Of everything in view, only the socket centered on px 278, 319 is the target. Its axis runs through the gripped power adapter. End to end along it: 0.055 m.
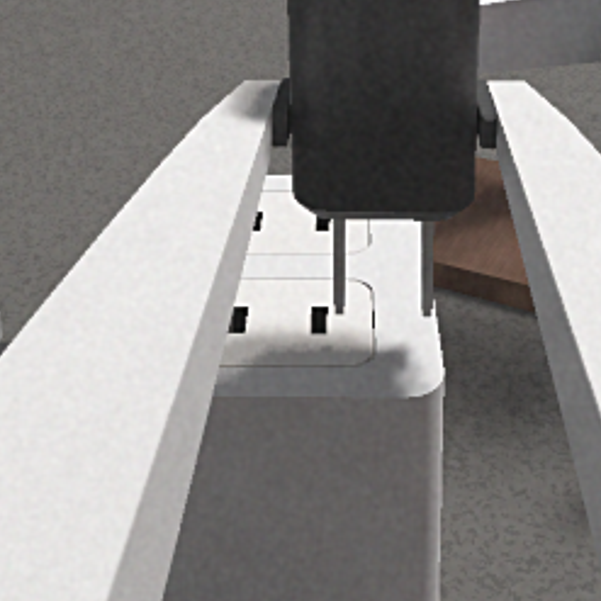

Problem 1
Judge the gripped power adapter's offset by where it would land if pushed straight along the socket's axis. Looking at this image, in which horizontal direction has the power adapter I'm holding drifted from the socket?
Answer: To the right.

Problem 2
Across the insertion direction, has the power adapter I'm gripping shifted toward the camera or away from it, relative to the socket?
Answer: It has shifted toward the camera.
